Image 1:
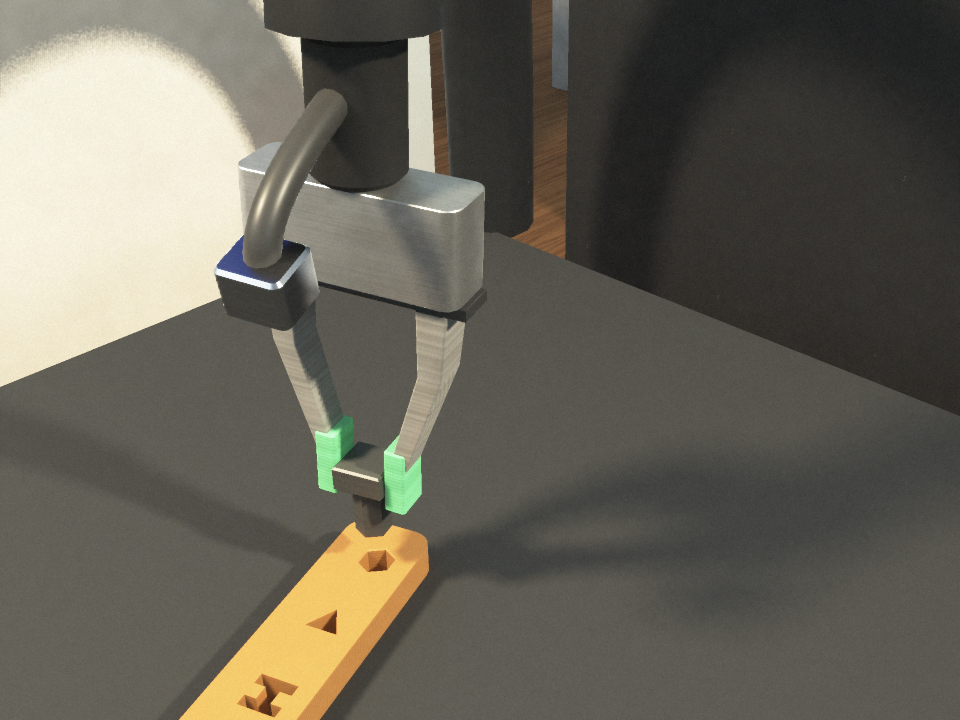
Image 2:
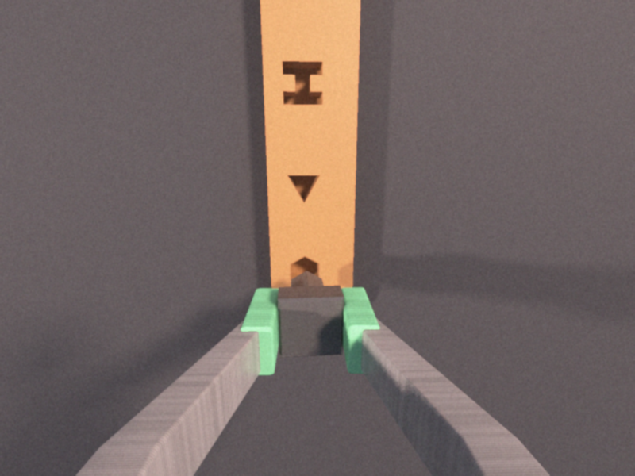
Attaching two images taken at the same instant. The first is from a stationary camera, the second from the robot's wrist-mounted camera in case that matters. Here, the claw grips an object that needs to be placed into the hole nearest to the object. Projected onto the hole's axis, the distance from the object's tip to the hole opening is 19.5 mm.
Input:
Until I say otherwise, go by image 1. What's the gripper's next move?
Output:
It's lined up and straight, so push it straight in.
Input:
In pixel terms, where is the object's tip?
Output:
(374, 528)
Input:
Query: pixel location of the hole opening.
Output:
(376, 559)
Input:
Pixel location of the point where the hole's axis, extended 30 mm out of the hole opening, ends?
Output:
(372, 511)
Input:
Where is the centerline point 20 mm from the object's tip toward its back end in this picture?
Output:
(371, 495)
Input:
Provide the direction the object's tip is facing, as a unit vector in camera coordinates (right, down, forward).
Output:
[0.03, 0.86, 0.51]
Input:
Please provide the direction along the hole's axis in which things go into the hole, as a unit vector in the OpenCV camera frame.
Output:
[0.02, 0.86, 0.51]
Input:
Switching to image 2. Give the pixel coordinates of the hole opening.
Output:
(305, 272)
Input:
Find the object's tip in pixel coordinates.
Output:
(306, 286)
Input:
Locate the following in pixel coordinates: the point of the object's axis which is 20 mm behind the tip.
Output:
(308, 304)
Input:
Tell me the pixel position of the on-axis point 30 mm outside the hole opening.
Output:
(307, 295)
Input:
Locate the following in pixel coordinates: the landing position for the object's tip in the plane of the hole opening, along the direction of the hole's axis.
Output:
(305, 272)
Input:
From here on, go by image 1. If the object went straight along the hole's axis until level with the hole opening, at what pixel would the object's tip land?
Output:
(376, 559)
